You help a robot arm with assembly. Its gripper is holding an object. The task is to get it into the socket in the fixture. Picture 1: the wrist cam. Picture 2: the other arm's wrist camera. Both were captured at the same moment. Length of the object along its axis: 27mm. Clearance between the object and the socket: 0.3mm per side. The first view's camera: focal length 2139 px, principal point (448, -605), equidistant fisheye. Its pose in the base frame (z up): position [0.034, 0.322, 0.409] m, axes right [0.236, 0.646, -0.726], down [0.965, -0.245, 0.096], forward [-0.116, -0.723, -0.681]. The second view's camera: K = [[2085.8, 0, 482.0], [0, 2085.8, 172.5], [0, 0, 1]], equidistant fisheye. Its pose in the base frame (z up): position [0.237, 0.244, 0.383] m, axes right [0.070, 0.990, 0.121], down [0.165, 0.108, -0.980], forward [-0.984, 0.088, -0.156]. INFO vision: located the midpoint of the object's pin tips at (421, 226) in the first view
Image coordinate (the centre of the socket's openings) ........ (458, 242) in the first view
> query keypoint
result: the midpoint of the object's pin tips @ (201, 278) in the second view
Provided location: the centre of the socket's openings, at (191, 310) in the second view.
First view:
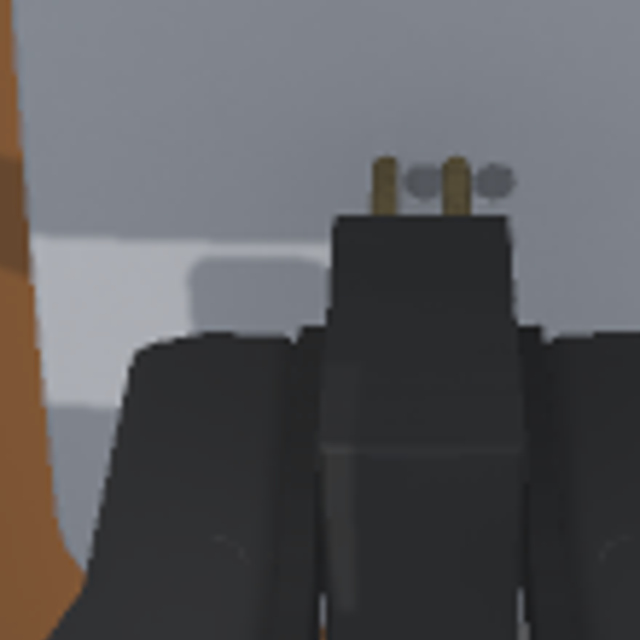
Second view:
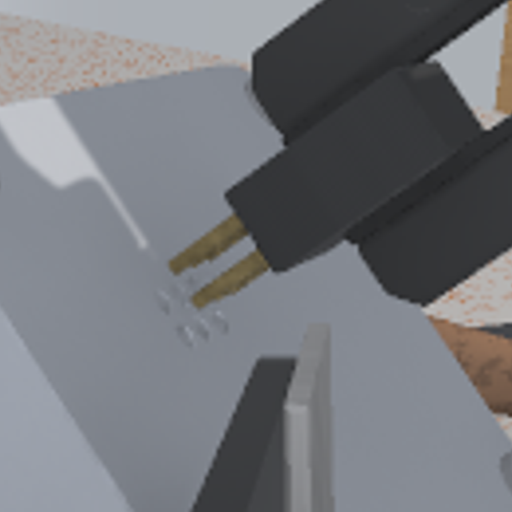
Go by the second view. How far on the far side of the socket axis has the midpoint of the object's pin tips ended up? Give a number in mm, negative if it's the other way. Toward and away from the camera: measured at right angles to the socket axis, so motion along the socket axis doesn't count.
2.1
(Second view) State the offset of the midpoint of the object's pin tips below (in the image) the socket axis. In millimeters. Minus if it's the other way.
-1.7
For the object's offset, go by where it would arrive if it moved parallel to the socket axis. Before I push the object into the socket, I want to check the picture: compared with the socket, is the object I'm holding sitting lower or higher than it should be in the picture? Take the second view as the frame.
higher
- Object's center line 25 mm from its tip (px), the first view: (422, 533)
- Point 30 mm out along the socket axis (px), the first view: (471, 616)
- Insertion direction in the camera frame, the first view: [-0.01, -0.14, 0.99]
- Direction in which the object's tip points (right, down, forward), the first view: [-0.01, -0.15, 0.99]
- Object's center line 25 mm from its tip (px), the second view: (426, 115)
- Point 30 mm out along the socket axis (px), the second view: (466, 113)
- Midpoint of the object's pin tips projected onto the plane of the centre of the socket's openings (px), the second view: (188, 288)
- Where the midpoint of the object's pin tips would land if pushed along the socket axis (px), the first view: (421, 210)
